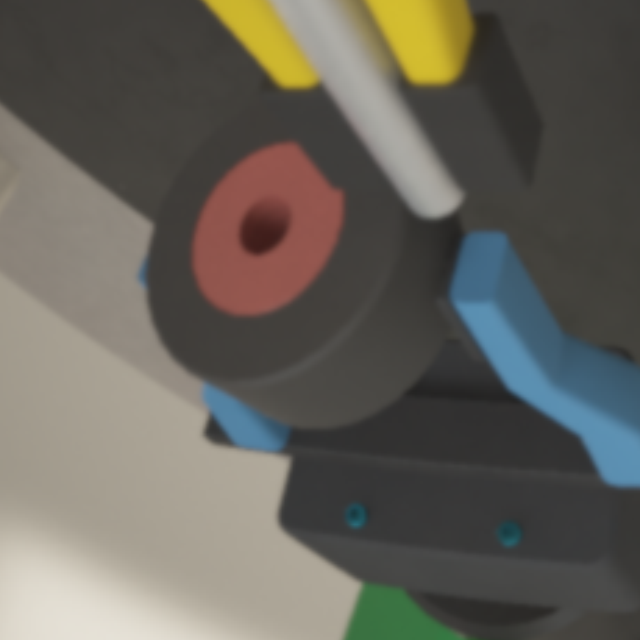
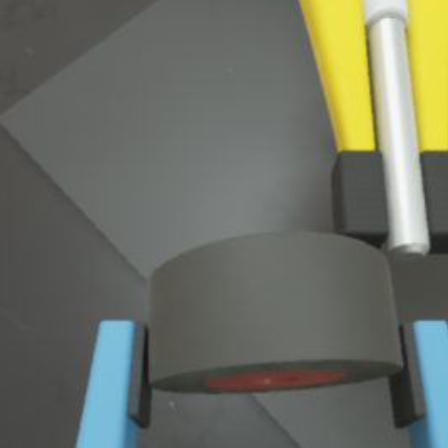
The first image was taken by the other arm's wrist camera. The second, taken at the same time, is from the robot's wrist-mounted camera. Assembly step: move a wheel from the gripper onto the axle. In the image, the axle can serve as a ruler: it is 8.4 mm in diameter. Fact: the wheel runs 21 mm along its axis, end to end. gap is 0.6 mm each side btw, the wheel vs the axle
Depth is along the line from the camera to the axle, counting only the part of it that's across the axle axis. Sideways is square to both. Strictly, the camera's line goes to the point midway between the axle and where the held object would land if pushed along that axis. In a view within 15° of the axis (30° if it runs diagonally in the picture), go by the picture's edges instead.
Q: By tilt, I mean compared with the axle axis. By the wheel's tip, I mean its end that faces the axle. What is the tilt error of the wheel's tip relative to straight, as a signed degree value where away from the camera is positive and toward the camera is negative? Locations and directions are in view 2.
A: -3°
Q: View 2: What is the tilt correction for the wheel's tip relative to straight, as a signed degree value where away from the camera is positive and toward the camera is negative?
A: +3°
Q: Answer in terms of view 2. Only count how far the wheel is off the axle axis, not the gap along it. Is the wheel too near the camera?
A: Yes
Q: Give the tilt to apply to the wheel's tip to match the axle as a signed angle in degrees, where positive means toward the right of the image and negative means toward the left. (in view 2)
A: +3°
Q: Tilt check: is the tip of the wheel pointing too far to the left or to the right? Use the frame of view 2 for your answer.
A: left
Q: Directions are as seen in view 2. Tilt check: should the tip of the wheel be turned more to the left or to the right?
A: right
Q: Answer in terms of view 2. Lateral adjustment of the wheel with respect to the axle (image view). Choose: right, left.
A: Right
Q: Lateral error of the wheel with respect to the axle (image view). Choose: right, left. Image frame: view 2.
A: Left
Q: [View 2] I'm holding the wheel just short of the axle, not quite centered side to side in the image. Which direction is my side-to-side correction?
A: Rightward.
